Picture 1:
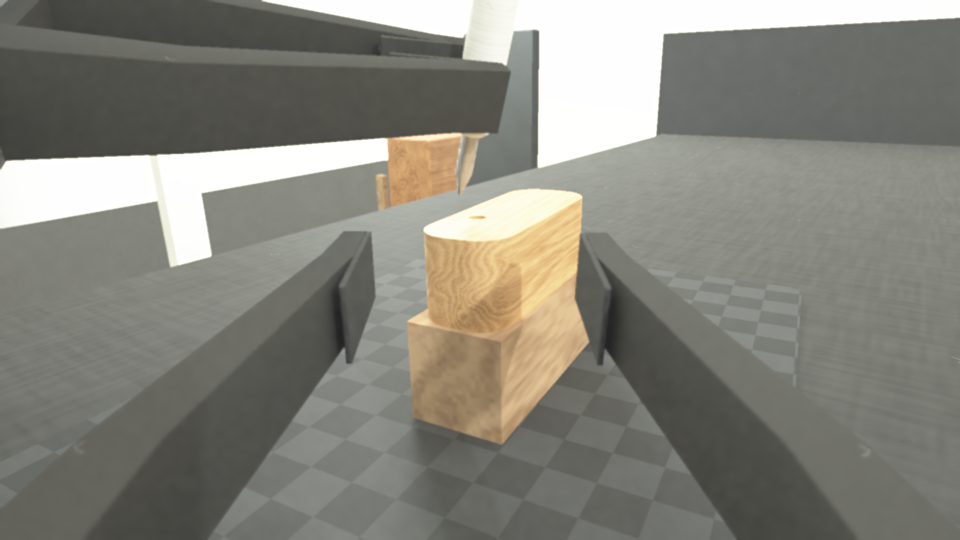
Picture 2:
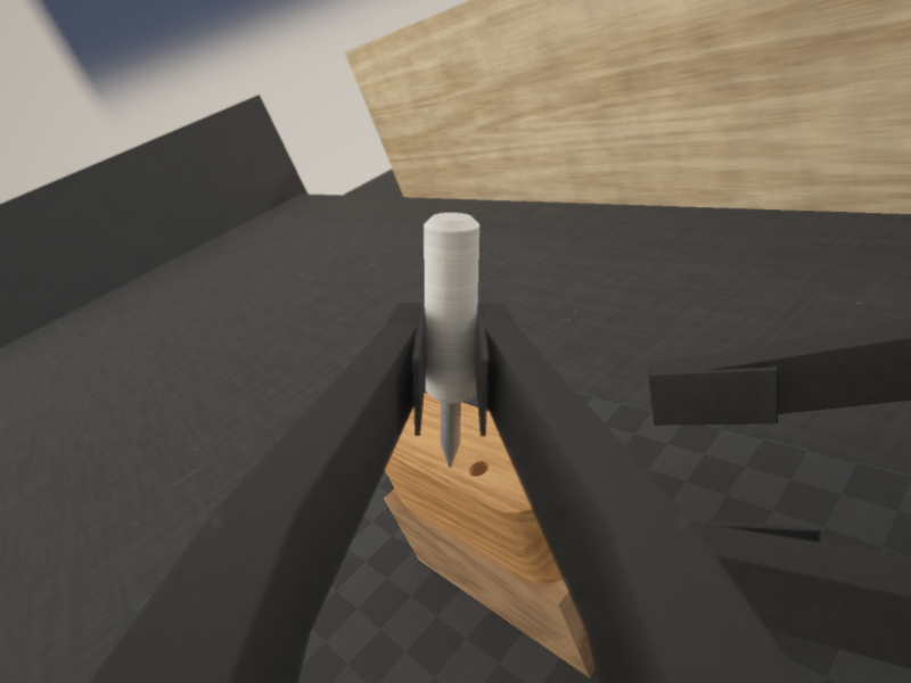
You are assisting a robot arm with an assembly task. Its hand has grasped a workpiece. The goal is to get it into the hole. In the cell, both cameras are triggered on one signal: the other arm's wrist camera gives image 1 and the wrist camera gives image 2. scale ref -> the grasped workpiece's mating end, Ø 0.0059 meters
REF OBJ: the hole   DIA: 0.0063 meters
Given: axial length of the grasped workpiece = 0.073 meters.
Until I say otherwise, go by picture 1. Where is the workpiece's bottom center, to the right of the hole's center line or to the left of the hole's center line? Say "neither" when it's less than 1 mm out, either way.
Left
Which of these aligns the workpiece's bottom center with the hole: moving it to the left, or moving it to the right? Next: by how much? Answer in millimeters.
Right, 6.0 mm
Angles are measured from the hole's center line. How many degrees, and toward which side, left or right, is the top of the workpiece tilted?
11 degrees, right
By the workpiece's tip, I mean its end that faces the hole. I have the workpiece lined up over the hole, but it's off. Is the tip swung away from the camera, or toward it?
Away from the camera.
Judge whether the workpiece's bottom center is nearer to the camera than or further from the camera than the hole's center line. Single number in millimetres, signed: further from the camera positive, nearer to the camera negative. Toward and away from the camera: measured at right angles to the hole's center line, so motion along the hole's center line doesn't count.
5.0
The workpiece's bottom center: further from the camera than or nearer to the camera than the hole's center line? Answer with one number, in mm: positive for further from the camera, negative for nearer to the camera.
5.0
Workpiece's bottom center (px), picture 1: (459, 194)
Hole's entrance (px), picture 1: (477, 217)
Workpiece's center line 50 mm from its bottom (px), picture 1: (486, 52)
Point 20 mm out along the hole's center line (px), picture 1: (475, 159)
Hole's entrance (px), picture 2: (478, 468)
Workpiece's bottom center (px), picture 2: (450, 467)
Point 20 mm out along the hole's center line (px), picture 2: (455, 418)
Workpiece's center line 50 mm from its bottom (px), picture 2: (451, 305)
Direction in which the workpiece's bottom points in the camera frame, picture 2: [-0.01, 0.92, 0.40]
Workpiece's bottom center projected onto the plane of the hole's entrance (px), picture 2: (458, 484)
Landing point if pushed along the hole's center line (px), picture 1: (460, 214)
